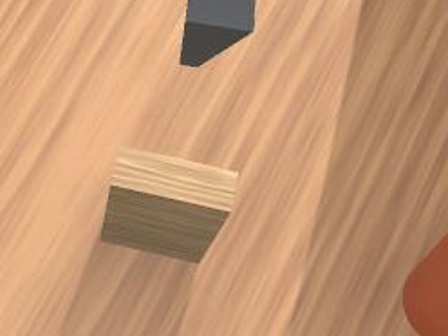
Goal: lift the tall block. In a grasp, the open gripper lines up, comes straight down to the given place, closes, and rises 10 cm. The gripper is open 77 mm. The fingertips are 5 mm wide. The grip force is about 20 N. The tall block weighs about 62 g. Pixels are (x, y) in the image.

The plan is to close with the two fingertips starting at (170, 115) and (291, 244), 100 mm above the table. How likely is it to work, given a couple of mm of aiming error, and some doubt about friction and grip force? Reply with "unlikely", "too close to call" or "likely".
unlikely
